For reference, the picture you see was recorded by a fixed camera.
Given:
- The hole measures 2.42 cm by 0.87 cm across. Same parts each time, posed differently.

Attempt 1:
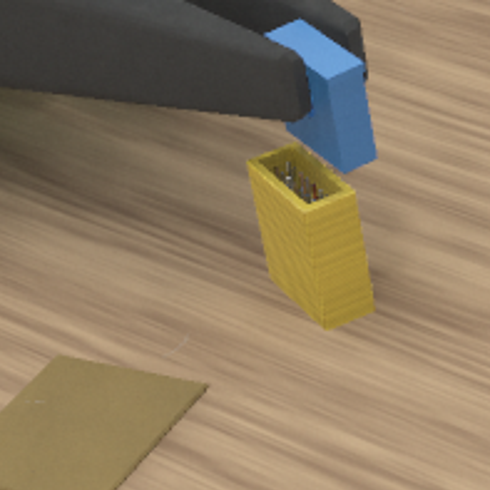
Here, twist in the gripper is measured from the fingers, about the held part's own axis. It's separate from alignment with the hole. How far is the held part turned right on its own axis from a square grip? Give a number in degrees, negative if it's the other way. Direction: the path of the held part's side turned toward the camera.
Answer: -11

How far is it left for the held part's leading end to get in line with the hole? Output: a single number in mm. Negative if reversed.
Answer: 7.9

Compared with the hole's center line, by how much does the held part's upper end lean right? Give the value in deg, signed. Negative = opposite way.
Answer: -1

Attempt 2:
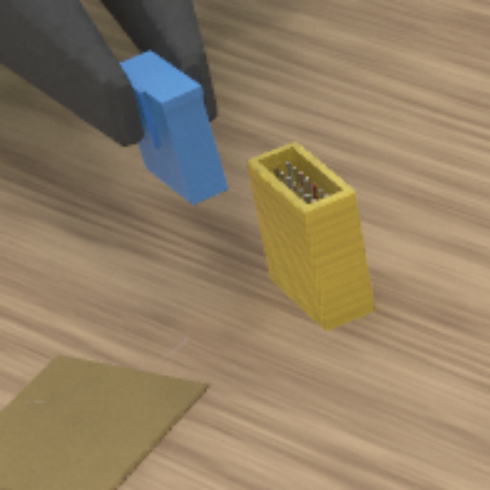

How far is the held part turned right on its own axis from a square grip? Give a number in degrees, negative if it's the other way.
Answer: 8

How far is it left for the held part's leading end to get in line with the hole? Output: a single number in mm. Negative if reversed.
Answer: -23.5

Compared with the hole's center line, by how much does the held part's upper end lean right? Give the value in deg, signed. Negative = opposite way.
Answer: -4

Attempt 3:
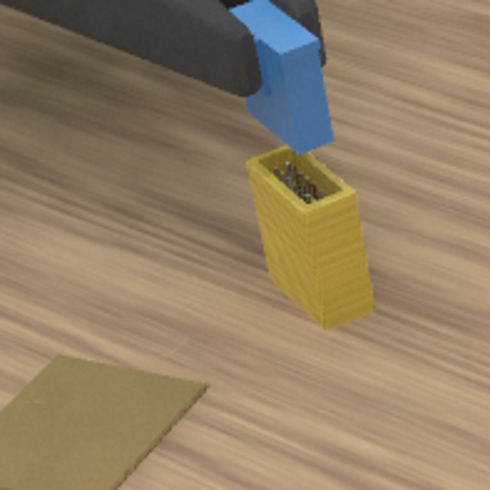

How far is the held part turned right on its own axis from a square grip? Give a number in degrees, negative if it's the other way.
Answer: 0

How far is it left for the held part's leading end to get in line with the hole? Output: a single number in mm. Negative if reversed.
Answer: 0.0

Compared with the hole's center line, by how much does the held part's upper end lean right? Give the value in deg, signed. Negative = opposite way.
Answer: 0

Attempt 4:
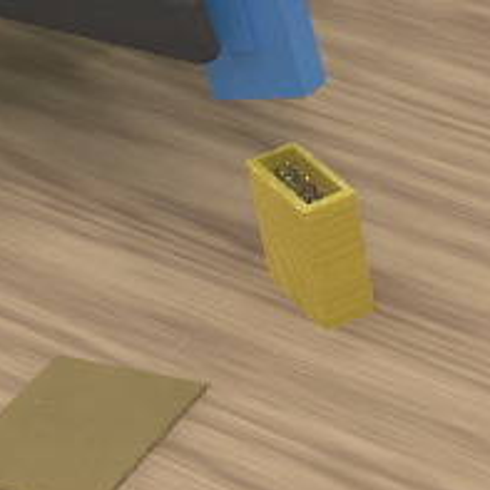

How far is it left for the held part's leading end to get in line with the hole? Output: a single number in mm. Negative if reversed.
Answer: -2.8

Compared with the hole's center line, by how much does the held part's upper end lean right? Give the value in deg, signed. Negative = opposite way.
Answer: -4

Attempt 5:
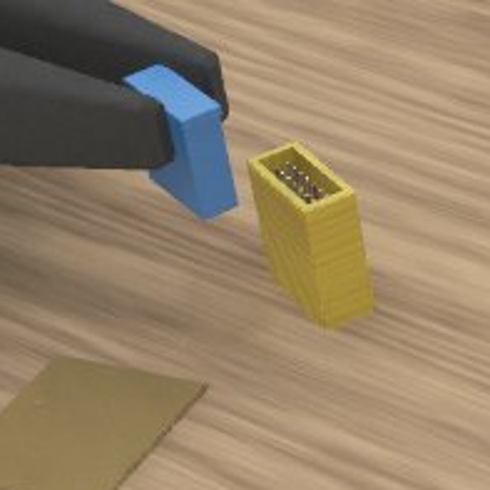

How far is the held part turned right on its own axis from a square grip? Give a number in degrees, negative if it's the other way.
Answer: -22

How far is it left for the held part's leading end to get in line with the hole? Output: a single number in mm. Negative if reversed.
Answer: -22.7

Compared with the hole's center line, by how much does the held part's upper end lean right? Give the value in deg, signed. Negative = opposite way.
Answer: 0

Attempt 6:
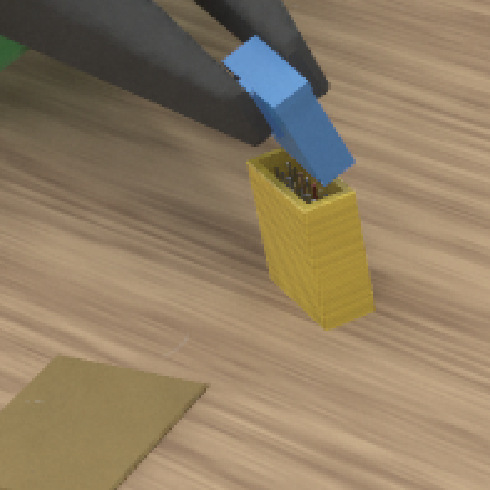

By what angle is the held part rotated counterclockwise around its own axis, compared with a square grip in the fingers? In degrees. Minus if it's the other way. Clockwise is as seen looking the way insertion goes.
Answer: 0

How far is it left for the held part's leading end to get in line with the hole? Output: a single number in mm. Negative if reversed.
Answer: 4.2

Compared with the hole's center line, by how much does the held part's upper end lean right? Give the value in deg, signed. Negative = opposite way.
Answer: -18

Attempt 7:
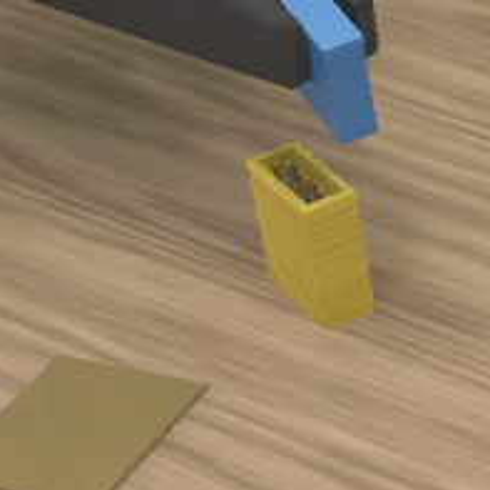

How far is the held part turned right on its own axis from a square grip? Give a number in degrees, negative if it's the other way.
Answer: -9

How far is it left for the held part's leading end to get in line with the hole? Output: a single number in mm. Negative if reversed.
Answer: 10.4

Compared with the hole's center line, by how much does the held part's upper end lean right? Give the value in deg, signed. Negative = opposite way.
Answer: -1

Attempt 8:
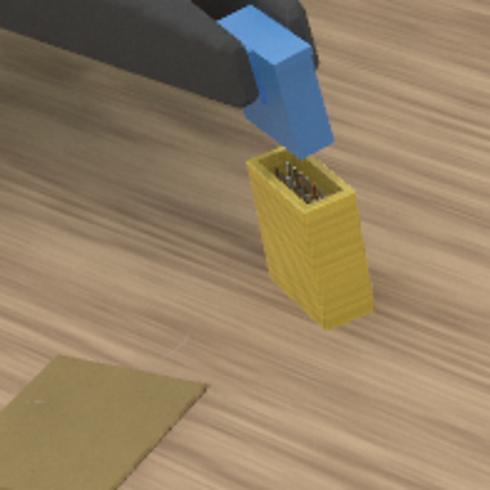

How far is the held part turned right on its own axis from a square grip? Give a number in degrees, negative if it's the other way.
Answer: 0

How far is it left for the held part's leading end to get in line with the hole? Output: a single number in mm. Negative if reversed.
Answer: -0.3

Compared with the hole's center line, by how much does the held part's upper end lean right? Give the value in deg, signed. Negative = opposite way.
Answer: -5
